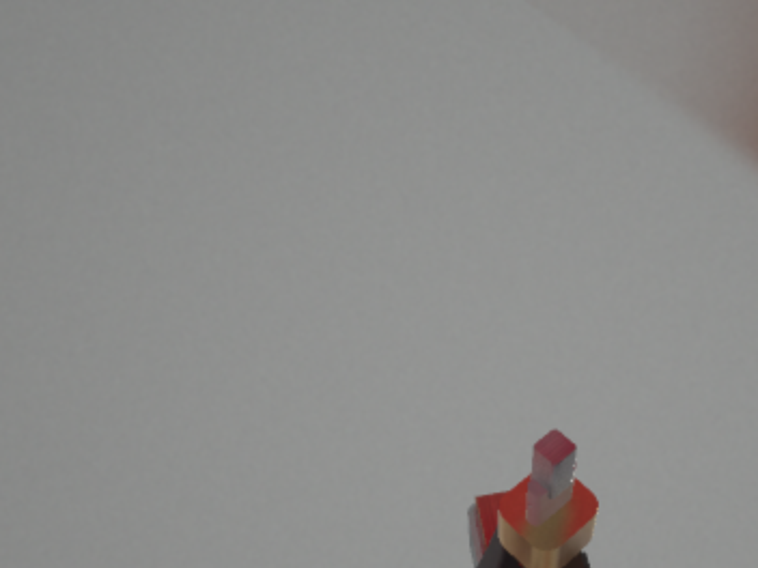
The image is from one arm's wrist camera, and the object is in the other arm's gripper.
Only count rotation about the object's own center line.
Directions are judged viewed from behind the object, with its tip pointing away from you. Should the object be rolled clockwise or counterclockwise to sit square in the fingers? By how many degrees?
counterclockwise, 32°
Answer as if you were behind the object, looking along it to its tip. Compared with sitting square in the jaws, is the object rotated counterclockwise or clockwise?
clockwise
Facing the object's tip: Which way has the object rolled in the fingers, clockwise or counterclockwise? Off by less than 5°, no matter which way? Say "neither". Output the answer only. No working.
counterclockwise
